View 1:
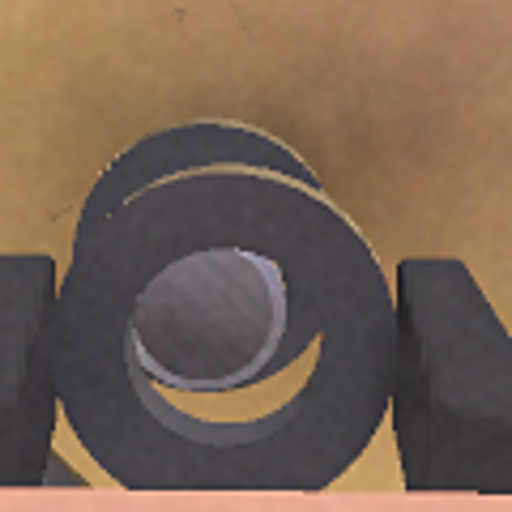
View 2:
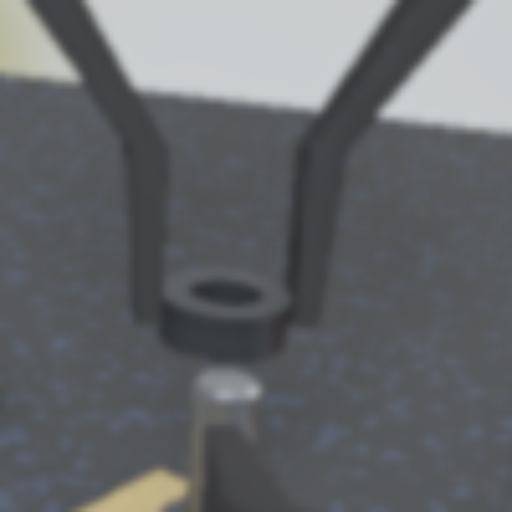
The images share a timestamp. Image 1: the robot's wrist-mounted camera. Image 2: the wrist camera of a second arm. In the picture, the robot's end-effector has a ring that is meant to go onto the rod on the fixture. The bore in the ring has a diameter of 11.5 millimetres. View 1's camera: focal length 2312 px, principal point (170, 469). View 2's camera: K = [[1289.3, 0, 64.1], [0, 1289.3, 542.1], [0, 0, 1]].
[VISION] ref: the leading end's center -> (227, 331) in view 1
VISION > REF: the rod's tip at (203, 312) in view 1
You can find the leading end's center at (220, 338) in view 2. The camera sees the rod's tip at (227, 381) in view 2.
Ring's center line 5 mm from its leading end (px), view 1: (225, 342)
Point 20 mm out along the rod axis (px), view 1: (198, 365)
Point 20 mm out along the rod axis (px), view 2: (237, 260)
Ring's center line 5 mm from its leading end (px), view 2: (224, 308)
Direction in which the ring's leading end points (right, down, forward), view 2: [-0.05, 0.85, 0.52]
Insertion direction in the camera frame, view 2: [-0.02, 0.86, 0.50]
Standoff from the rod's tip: 7.3 mm
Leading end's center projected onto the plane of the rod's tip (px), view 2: (217, 381)
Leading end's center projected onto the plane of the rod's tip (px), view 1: (227, 313)
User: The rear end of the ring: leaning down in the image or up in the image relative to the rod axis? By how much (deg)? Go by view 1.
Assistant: Up, 2°
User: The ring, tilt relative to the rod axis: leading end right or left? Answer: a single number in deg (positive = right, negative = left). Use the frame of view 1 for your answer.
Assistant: 2
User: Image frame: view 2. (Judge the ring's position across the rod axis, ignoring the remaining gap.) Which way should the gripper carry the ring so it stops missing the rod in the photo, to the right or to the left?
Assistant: It should carry it to the right.
